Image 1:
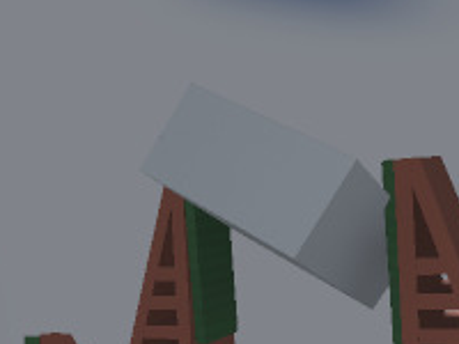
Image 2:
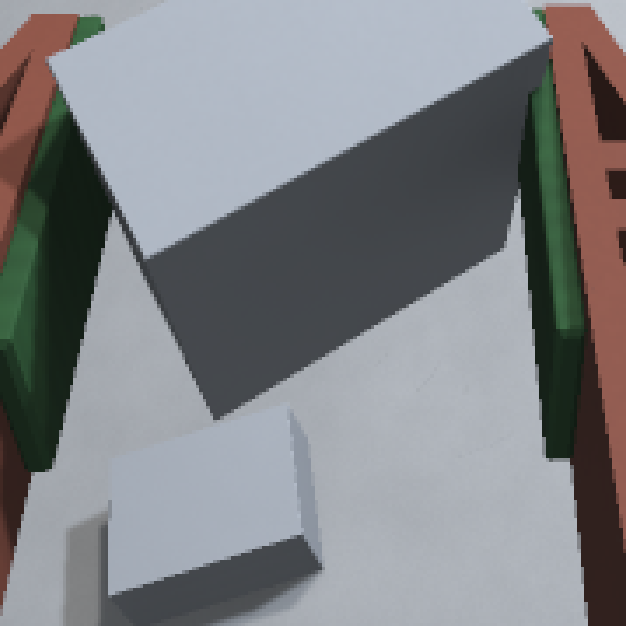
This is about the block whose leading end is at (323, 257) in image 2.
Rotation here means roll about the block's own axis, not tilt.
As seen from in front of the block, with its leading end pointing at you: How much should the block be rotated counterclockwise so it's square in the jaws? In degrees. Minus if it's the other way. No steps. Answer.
30
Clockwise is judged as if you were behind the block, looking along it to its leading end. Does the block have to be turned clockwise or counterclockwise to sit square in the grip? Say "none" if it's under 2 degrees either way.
clockwise
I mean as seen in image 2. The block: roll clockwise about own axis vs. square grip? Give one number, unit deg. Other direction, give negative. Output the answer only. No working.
-30
